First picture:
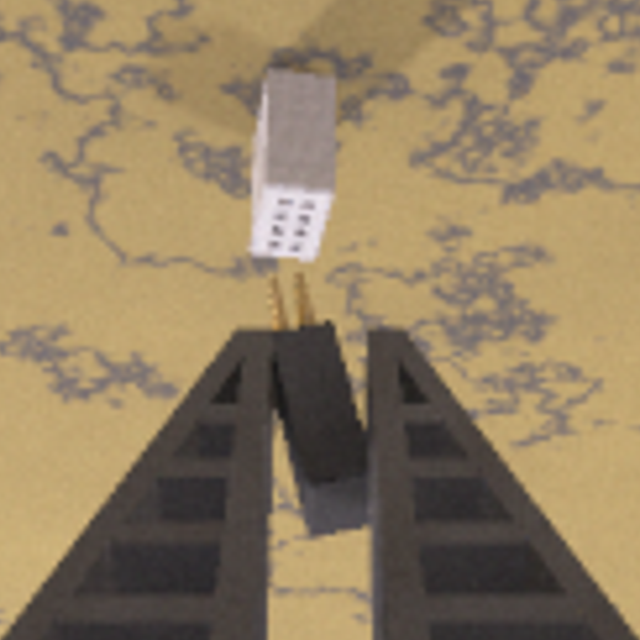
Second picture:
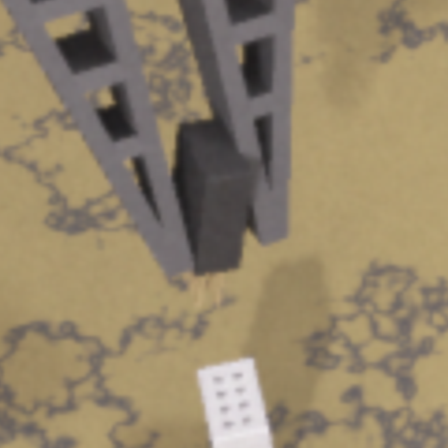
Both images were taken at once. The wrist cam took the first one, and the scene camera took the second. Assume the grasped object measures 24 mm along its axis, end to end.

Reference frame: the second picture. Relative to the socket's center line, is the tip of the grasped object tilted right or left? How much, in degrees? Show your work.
Tip at (198, 283)
20 mm back along its center line: (212, 168)
If it were straight, that would be at (177, 177)
The difference has a component of 36.4 px right
At about 8.16 px/mm, that's 36.4 / 8.16 = 4.5 mm
Its rear end leans asin(4.5 / 20) = 13° that way, so its tip points left
=> Left, 13°

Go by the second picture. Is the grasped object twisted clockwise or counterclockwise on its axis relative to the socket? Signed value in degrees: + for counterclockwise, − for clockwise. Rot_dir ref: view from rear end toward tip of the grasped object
10

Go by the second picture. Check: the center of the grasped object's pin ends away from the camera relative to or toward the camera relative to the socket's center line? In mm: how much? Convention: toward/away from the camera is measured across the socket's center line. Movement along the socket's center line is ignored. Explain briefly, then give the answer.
The second picture: tip at (198, 283), socket at (232, 398)
The first picture: tip at (286, 298), socket at (291, 225)
Let g be the gap along the axis, d the offset away from the second picture's camera, and s the offset to the right in the second picture
s ≈ -1.5 mm
In the second picture it looks 15.3 mm out along the axis: 0.62 g + 0.78 d = 15.3
In the first picture it looks 7.3 mm out along the axis: 0.8 g - 0.6 d + 0.09 s = 7.3
Solving: g = 15.0 mm, d = 7.7 mm
=> Away, 7.7 mm

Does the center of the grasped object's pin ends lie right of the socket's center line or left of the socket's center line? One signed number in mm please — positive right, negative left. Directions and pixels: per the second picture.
-1.5
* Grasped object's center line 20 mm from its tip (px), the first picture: (332, 473)
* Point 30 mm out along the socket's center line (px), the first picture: (286, 470)
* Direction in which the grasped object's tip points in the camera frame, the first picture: [-0.22, -0.83, 0.52]
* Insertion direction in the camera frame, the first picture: [0.01, -0.85, 0.53]
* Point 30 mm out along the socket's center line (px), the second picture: (203, 247)
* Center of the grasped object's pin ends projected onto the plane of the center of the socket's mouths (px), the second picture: (212, 356)
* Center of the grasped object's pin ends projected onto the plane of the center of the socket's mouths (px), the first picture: (288, 180)

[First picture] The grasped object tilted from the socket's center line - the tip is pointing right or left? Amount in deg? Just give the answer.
Left, 13°

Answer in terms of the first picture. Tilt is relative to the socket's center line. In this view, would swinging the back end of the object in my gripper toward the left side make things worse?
No

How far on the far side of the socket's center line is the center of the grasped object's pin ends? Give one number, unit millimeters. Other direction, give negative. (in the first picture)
-7.8

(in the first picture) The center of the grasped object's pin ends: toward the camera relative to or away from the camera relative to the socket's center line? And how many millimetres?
Toward, 7.8 mm
